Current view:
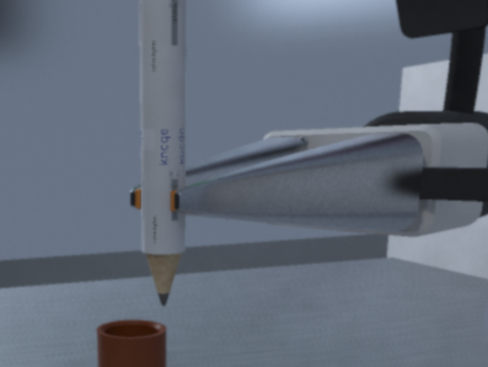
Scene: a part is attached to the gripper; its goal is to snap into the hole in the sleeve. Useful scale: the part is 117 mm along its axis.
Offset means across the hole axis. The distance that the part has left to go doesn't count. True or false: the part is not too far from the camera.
True
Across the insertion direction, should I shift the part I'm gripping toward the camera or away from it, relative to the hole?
I should shift it away from the camera.
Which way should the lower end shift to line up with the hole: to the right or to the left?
left
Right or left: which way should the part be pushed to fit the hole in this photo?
It should be pushed to the left.
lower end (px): (163,305)
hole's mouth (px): (131,328)
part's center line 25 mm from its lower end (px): (163,236)
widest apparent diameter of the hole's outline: 55 px
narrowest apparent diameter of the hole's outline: 15 px
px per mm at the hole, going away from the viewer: 0.7
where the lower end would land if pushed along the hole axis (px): (163,331)
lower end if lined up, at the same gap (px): (131,303)
